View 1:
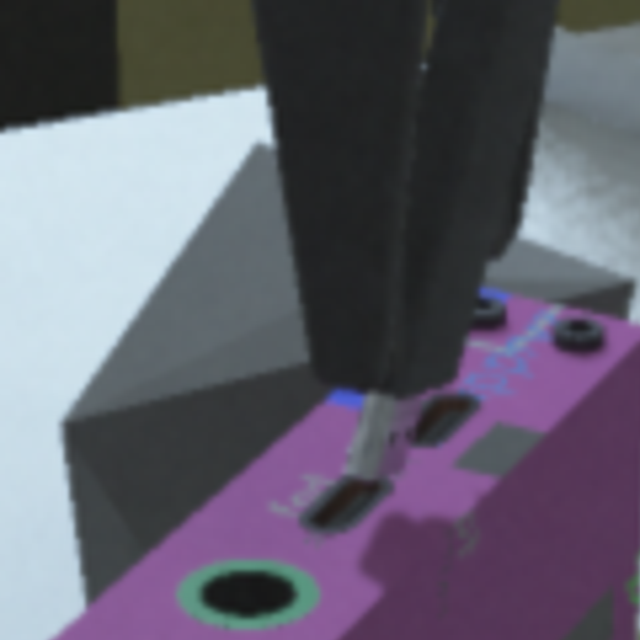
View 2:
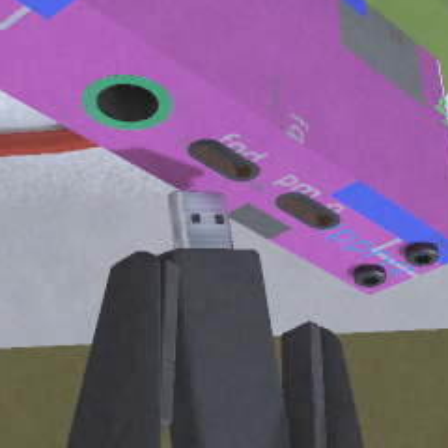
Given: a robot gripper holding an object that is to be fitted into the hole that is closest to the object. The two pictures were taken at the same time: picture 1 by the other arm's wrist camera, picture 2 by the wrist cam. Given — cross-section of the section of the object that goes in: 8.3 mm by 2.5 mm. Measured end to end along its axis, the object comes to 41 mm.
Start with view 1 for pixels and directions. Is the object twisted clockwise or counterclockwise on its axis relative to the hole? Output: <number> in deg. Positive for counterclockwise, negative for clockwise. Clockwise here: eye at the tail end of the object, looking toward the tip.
4.5
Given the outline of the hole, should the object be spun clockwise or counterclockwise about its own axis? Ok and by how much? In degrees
clockwise, 4.5 degrees
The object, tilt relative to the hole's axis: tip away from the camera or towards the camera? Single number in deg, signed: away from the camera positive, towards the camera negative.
-15.9
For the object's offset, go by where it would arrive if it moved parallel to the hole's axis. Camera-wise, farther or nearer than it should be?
Nearer
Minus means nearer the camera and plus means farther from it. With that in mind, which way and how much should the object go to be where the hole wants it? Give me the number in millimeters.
+2.7 mm
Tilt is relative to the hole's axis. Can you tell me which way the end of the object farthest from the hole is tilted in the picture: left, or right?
Right
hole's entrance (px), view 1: (346, 503)
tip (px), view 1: (373, 473)
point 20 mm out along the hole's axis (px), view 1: (348, 259)
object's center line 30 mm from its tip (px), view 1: (479, 81)
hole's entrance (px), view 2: (224, 160)
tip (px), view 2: (196, 193)
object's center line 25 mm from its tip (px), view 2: (229, 422)
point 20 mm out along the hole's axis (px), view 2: (220, 320)
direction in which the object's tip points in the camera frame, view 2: [-0.16, -0.90, 0.40]
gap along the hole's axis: 0.0040 m
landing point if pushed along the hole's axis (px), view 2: (197, 165)
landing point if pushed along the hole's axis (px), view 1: (373, 520)
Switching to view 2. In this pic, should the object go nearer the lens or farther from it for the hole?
Nearer
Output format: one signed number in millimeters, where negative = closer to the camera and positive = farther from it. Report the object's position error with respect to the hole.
1.1
